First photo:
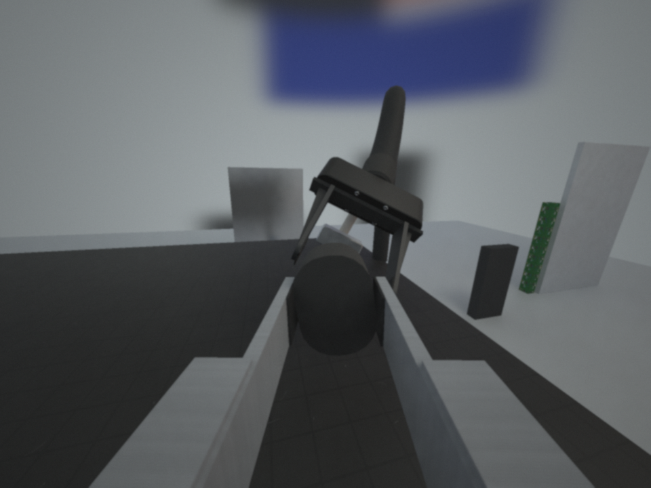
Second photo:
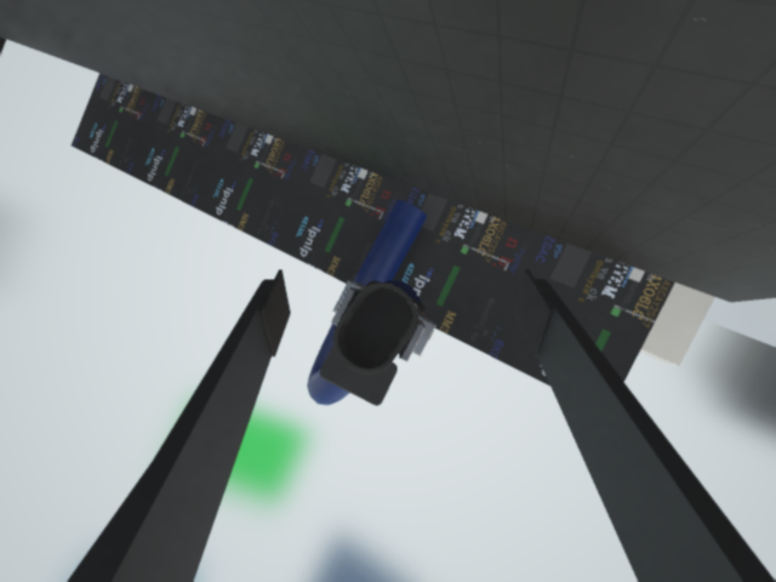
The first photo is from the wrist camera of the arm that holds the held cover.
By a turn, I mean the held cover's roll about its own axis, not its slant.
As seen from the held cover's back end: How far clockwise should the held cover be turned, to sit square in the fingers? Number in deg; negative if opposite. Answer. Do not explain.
8

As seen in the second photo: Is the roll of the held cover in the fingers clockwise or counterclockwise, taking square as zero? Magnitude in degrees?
8 deg clockwise
